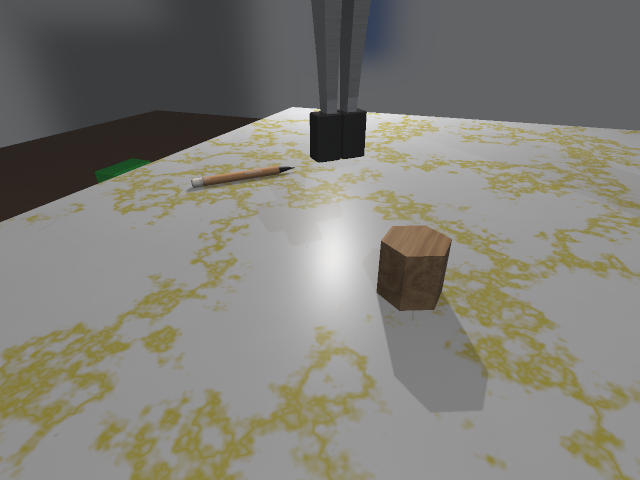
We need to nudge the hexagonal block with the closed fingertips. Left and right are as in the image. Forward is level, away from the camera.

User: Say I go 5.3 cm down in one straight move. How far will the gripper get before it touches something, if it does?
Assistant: All the way
